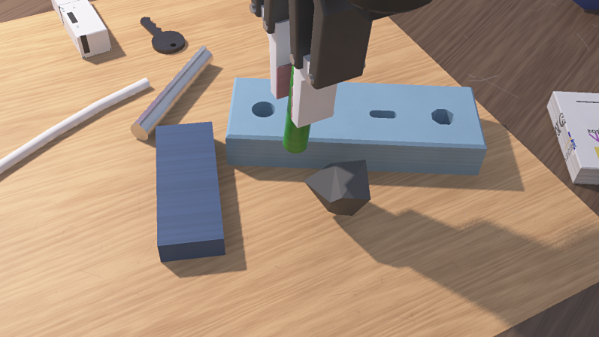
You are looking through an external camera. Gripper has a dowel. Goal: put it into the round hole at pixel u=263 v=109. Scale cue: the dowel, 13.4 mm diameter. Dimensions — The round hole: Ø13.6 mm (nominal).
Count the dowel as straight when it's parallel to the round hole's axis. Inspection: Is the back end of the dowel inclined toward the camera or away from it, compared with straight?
The back end is inclined 7.4° toward the camera.
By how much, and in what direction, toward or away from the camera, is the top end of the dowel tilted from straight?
7.4° toward the camera
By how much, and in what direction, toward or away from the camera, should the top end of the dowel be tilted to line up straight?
7.4° away from the camera
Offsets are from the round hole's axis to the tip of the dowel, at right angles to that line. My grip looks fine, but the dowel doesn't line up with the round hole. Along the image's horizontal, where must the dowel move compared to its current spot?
To the left of it.
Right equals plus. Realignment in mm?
-18 mm
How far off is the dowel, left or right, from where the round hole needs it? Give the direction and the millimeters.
18 mm right
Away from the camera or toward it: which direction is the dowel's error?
Toward the camera.
